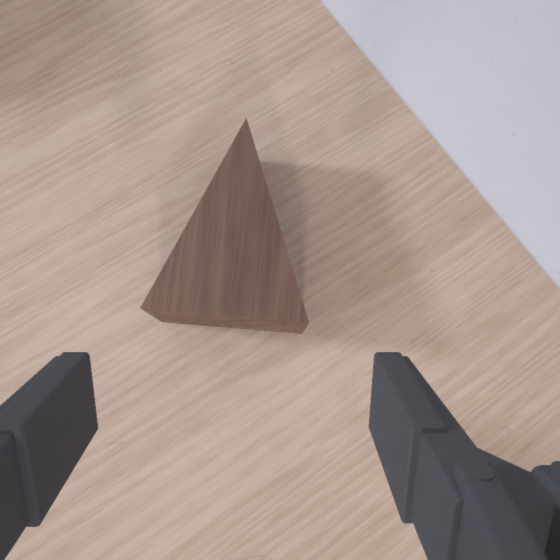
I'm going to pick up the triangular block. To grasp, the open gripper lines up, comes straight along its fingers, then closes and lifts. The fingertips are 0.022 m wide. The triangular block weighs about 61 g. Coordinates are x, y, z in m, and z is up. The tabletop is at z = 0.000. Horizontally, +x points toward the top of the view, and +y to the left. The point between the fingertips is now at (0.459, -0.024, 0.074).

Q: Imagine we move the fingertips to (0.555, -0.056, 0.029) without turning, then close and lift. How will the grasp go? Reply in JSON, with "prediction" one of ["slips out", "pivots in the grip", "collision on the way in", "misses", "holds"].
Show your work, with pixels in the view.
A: Open fingertips: (229, 163) and (411, 165)
Their height above the table: 0.029 m
Way in: a finger hits the triangular block at (210, 195).
Answer: {"prediction": "collision on the way in"}

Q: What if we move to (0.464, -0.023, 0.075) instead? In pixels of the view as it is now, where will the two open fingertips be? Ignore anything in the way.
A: (90, 375) and (367, 375)

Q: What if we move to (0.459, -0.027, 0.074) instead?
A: (105, 391) and (381, 391)
